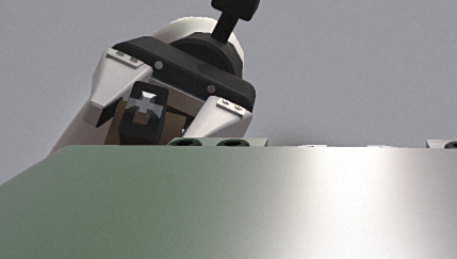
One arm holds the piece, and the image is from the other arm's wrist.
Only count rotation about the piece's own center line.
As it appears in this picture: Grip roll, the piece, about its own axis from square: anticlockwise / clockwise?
anticlockwise
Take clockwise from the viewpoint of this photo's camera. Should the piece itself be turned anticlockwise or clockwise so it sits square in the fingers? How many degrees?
clockwise, 10 degrees
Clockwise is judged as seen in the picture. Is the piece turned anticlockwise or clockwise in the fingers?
anticlockwise
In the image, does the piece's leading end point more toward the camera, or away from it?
toward
